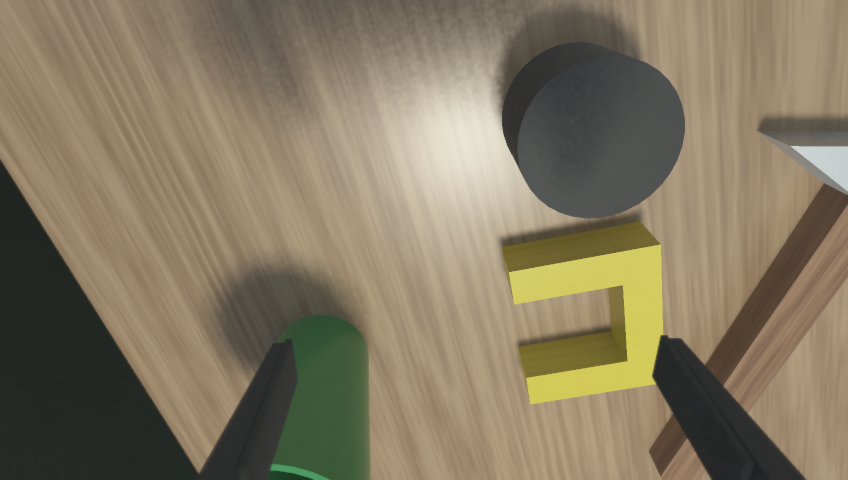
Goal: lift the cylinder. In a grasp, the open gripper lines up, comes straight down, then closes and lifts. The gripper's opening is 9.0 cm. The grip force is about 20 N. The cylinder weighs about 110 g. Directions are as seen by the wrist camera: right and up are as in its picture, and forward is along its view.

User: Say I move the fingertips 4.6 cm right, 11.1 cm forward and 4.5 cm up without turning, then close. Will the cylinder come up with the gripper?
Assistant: No

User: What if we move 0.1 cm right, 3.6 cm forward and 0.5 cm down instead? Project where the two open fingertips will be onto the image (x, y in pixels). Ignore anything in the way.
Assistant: (326, 349) and (611, 346)

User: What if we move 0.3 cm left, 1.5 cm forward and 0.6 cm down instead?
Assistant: (296, 367) and (619, 363)

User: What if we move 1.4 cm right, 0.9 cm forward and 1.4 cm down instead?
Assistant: (355, 405) and (692, 401)

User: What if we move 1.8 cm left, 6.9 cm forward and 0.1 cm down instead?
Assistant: (291, 322) and (530, 319)
